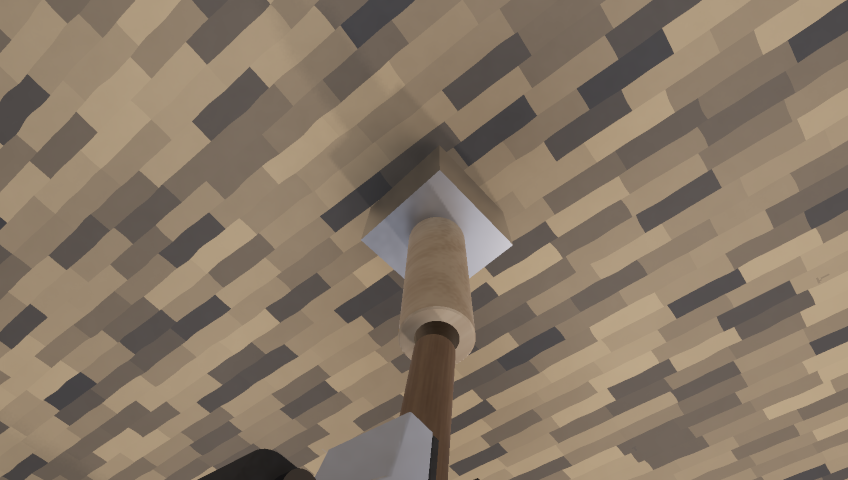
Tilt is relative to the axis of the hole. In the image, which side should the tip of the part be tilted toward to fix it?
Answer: Left
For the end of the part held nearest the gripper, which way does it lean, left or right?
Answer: left
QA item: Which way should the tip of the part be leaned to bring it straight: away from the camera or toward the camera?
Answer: The tip should be leaned 7° toward the camera.
